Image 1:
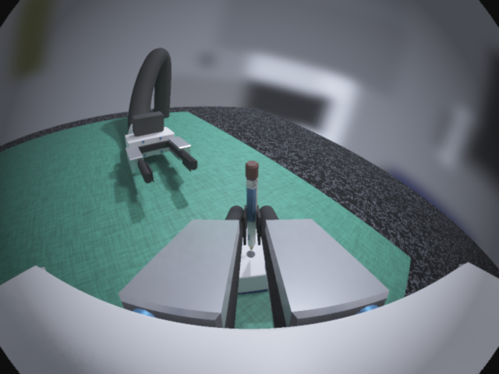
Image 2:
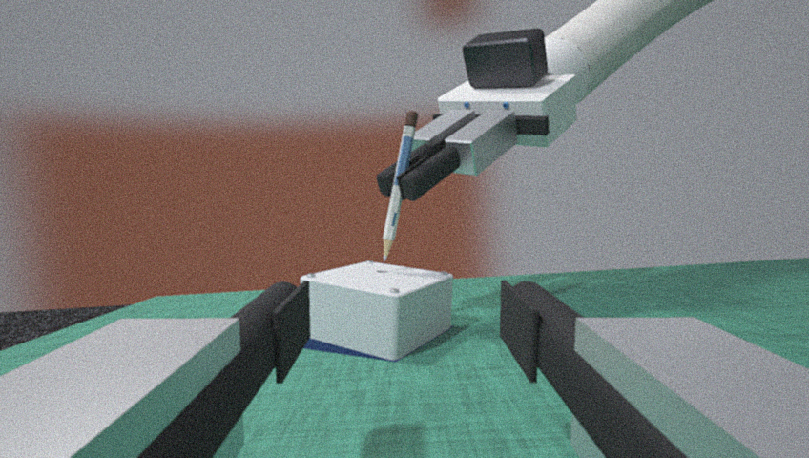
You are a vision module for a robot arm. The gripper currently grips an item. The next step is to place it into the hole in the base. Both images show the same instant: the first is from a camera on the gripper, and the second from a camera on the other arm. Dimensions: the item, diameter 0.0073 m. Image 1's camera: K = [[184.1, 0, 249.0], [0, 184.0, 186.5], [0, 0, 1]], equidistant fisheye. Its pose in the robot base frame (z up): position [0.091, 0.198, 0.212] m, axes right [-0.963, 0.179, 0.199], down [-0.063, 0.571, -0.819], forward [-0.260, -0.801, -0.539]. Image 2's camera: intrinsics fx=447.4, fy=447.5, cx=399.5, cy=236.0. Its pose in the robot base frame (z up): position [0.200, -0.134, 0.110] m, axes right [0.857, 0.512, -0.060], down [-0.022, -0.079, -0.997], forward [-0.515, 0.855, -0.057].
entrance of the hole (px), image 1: (250, 254)
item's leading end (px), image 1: (251, 251)
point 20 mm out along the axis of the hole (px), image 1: (252, 241)
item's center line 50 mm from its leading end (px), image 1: (251, 217)
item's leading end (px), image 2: (384, 261)
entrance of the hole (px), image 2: (382, 271)
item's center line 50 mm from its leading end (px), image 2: (399, 183)
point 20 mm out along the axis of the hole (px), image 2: (383, 240)
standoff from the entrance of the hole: 0.7 cm
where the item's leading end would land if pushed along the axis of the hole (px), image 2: (384, 271)
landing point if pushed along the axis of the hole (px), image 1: (250, 255)

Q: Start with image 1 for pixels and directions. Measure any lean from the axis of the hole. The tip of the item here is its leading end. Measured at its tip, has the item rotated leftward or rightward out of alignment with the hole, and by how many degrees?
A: Rightward, 4°

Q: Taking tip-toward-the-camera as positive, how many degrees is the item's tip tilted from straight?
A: -8 degrees

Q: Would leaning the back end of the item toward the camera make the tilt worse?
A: Yes
